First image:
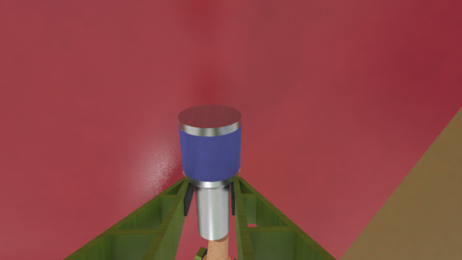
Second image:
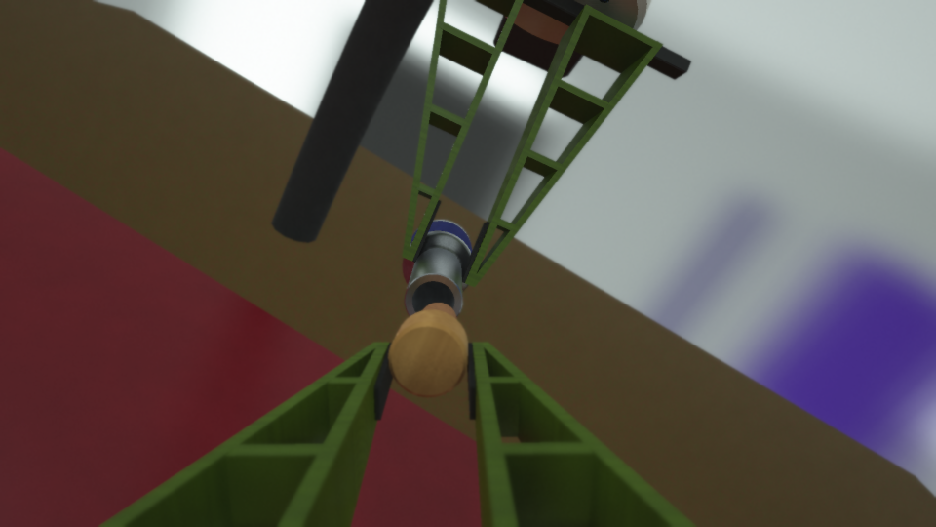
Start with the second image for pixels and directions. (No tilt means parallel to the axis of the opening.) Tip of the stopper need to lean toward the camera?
Yes

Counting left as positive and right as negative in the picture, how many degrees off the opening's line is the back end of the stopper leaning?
3°

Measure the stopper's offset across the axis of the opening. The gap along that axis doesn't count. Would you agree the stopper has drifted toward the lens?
No

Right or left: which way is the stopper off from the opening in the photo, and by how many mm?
Right, 2.4 mm
